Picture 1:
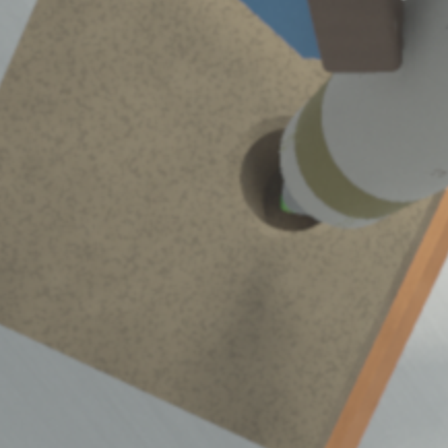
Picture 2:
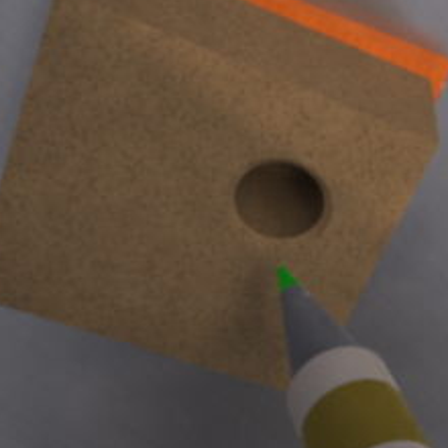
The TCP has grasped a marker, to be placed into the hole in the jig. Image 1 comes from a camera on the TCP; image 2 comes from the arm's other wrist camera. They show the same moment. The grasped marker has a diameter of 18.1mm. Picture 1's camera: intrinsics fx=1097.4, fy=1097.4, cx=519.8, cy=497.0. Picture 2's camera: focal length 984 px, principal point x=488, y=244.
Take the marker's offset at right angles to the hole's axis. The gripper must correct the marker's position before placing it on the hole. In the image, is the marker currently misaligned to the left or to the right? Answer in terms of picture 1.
To the right
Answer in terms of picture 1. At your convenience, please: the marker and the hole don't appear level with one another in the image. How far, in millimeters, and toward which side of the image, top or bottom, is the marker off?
Toward the bottom, 7 mm
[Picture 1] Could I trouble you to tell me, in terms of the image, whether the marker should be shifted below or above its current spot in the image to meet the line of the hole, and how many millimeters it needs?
Above, 7 mm
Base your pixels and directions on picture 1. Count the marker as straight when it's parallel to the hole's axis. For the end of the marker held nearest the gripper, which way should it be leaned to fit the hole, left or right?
left
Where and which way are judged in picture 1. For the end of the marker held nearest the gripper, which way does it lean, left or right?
right
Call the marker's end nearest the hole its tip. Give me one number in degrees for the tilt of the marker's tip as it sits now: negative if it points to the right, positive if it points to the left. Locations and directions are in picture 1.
+18°
